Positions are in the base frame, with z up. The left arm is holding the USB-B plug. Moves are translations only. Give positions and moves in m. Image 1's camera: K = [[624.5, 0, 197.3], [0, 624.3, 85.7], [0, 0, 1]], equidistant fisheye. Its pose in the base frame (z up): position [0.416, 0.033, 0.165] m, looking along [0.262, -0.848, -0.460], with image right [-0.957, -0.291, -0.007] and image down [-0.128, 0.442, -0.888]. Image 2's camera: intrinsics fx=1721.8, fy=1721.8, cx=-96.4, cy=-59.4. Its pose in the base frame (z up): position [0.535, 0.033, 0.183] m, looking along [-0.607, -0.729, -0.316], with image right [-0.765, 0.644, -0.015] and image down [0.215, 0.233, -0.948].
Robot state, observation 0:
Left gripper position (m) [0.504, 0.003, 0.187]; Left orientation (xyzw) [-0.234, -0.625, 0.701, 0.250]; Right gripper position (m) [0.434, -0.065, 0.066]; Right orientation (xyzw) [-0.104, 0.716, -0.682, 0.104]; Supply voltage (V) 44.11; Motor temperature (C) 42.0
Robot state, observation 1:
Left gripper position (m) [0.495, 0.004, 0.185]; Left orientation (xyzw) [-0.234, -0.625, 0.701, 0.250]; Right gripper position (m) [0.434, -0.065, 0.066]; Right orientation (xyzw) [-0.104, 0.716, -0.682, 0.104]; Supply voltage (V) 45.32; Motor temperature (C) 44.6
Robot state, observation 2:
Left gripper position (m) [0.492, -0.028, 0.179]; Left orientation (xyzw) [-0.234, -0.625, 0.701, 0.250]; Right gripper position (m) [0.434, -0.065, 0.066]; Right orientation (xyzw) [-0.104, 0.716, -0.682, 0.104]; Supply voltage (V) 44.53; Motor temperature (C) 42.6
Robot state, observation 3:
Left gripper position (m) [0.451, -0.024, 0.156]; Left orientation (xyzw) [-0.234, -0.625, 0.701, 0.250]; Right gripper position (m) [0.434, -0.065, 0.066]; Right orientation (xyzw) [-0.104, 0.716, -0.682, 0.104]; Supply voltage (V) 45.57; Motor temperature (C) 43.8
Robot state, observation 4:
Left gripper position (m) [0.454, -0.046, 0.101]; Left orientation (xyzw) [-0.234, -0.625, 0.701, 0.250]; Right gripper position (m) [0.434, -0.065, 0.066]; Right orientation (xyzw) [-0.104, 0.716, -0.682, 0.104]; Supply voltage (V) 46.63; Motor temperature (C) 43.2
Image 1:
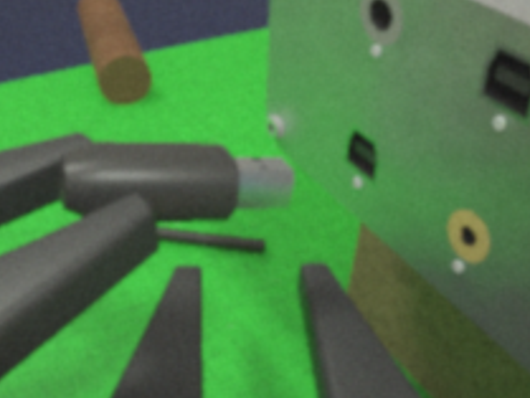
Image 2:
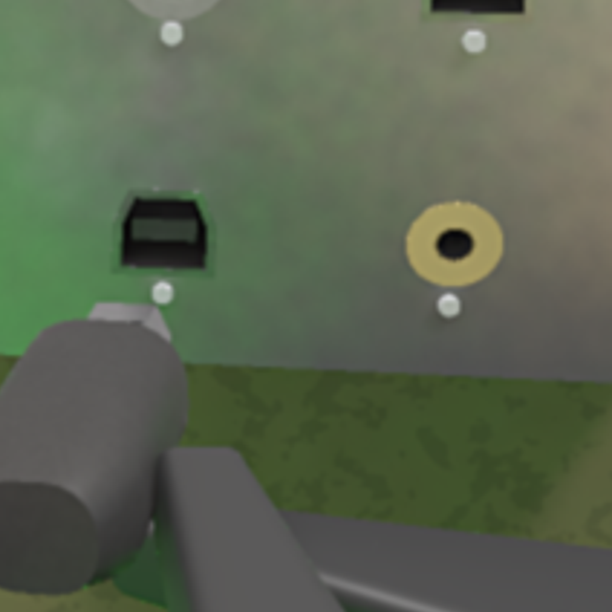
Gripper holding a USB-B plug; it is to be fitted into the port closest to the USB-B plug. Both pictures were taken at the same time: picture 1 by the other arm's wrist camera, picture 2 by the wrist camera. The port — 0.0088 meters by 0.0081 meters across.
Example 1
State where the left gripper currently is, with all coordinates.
[0.454, -0.046, 0.101]
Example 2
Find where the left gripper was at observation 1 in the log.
[0.495, 0.004, 0.185]
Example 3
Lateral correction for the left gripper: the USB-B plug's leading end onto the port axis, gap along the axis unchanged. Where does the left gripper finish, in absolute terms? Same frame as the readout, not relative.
[0.451, -0.043, 0.104]
